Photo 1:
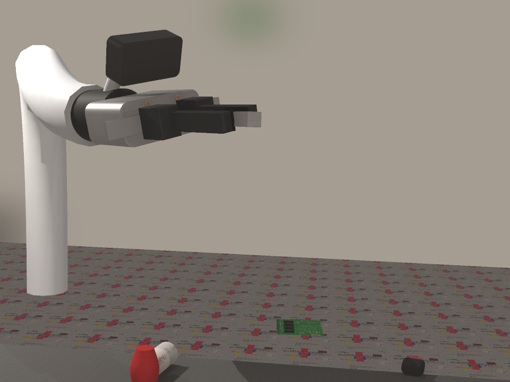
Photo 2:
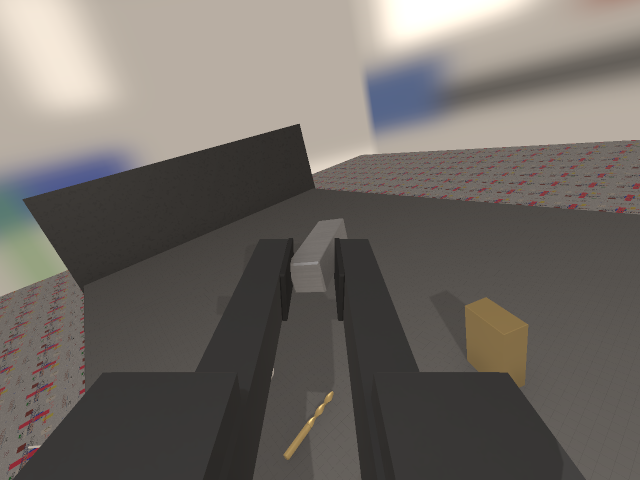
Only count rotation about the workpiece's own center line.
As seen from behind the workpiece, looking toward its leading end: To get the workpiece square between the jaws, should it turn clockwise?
yes
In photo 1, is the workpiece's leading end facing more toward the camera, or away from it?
toward
